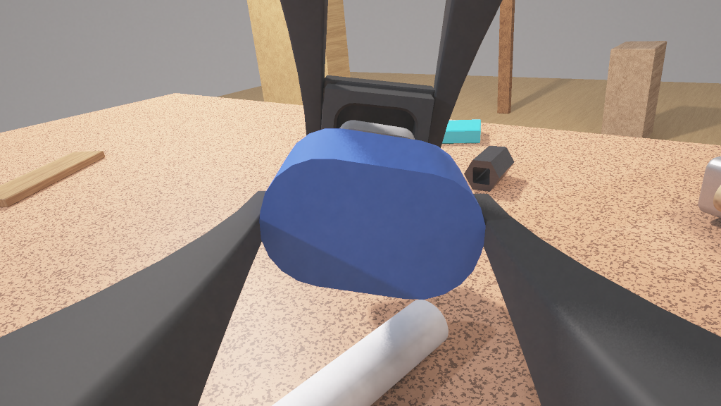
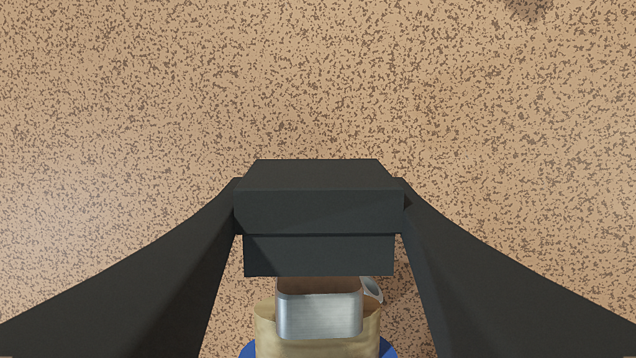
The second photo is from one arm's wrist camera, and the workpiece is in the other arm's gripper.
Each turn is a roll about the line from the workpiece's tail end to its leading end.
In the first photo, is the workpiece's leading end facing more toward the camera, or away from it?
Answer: away
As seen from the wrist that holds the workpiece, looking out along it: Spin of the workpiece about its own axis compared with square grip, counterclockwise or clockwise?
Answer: clockwise
